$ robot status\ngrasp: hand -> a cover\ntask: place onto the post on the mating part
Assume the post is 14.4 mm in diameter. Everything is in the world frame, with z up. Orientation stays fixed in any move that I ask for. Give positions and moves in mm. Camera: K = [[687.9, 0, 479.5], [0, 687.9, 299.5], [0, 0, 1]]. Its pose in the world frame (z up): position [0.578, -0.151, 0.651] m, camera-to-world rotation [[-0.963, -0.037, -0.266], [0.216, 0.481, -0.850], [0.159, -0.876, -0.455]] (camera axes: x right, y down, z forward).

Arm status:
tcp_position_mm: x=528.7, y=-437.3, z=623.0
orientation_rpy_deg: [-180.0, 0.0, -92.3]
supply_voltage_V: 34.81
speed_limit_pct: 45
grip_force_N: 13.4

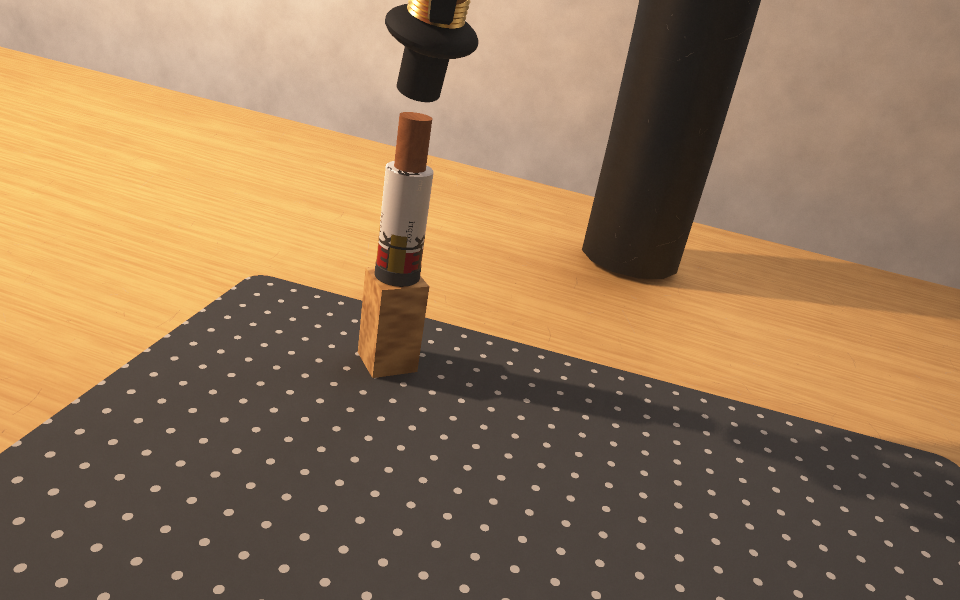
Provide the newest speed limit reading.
45%
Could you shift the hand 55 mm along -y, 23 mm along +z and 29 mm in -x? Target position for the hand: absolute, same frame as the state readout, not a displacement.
x=499.7, y=-492.3, z=646.0
